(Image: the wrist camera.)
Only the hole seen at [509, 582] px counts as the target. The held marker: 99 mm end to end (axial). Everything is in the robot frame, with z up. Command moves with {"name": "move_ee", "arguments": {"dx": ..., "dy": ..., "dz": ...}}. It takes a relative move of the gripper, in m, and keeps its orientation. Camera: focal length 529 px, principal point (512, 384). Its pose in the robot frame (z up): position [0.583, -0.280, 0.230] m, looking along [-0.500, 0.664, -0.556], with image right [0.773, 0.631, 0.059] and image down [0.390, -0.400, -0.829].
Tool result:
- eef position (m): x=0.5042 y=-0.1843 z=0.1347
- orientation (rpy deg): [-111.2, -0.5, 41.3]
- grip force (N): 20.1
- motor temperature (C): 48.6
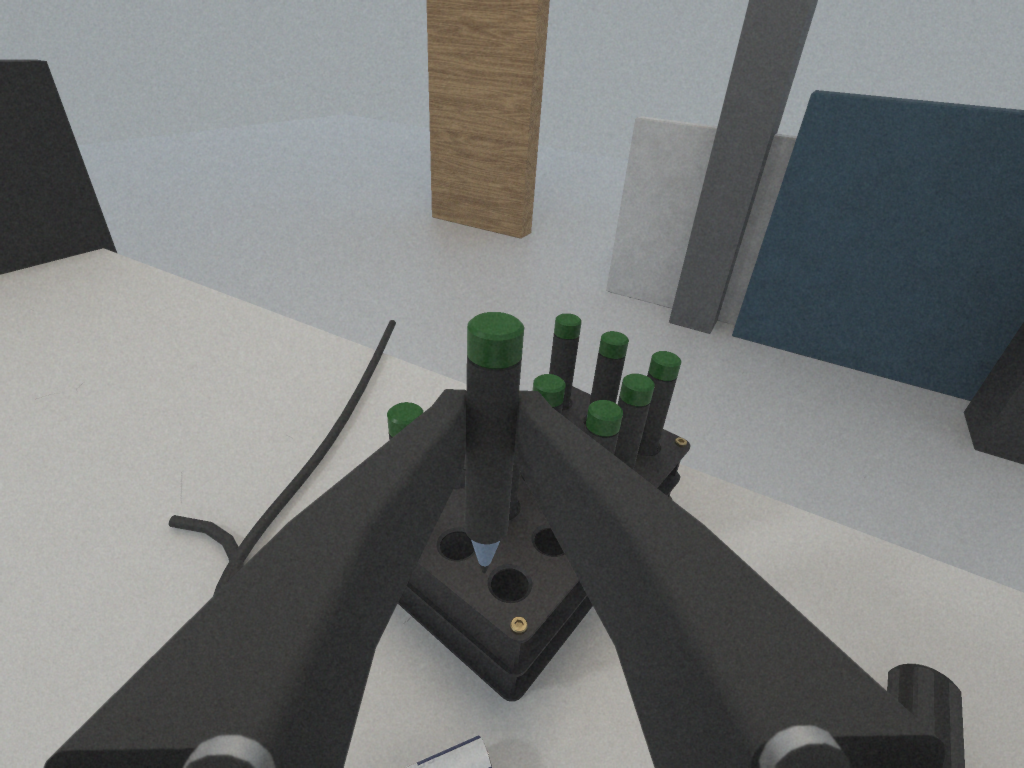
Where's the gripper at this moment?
x=0.5042 y=-0.1843 z=0.1347
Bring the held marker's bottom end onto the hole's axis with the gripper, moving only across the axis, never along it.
{"name": "move_ee", "arguments": {"dx": -0.0002, "dy": 0.0169, "dz": 0.0000}}
